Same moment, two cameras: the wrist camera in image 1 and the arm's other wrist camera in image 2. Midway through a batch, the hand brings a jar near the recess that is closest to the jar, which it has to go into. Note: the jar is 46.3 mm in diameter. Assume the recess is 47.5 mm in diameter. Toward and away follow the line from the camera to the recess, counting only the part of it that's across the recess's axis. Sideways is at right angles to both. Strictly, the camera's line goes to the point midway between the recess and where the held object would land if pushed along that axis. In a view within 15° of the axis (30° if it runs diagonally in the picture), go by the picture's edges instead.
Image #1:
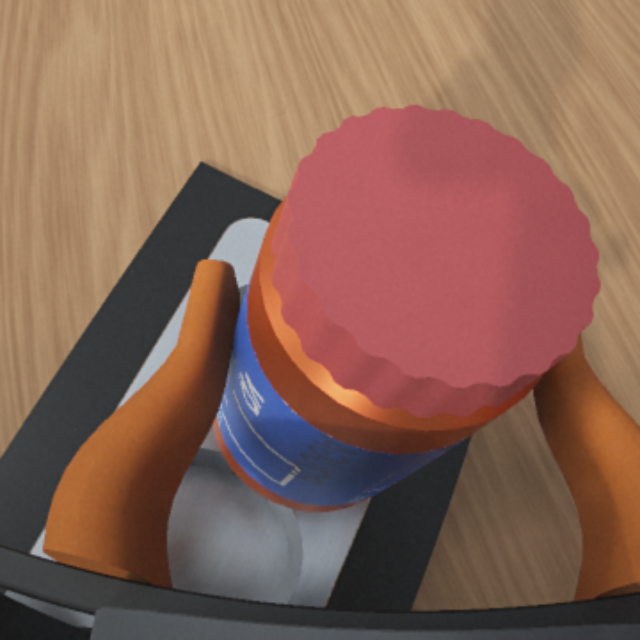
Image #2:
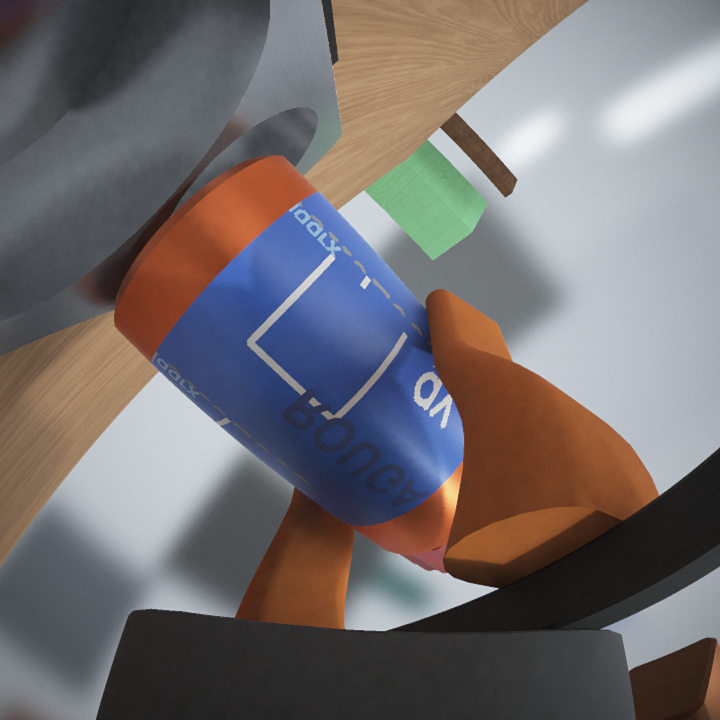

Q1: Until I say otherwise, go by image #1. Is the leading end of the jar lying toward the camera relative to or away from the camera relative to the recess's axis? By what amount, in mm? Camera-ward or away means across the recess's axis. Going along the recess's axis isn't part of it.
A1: toward, 11 mm

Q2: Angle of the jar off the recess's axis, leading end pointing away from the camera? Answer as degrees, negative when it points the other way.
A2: -5

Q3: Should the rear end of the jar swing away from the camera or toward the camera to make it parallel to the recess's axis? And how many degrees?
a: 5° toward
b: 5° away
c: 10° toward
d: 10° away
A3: a

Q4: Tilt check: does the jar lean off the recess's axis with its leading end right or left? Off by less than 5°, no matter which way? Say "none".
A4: none

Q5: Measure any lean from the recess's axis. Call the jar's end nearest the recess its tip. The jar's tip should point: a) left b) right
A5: b

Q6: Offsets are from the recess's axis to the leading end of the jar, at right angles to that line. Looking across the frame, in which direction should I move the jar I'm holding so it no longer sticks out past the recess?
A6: To the left.

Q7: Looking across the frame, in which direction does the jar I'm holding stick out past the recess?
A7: To the right.

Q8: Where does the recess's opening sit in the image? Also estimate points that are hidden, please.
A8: [284, 365]

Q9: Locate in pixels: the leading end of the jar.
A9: [311, 420]

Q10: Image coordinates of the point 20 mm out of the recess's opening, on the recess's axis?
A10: [294, 339]

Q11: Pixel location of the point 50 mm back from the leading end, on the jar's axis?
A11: [370, 344]

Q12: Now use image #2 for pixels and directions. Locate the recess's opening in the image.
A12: [240, 192]

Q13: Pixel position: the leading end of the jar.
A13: [194, 236]

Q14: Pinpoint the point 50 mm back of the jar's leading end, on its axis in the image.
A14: [365, 404]

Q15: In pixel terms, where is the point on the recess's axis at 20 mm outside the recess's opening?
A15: [304, 253]

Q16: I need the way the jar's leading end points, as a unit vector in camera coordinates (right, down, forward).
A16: [-0.67, -0.68, -0.30]

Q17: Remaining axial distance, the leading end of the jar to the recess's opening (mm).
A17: 2 mm

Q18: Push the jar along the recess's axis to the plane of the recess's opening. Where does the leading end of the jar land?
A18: [187, 230]

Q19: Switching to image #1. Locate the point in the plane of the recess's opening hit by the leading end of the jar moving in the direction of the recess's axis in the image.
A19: [309, 422]

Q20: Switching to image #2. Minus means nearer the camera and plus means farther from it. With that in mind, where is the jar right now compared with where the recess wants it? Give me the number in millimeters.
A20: -8 mm

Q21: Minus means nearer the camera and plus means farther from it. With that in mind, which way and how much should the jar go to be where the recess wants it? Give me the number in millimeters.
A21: +8 mm

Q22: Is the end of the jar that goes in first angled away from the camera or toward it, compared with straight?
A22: toward
